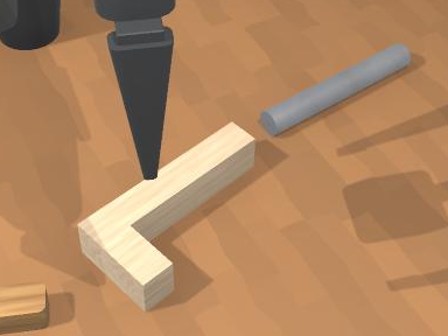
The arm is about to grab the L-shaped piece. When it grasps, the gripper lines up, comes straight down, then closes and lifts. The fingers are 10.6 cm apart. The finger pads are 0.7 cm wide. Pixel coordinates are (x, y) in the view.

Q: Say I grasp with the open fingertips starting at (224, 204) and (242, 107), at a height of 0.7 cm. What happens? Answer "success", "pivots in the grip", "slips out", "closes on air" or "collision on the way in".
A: slips out
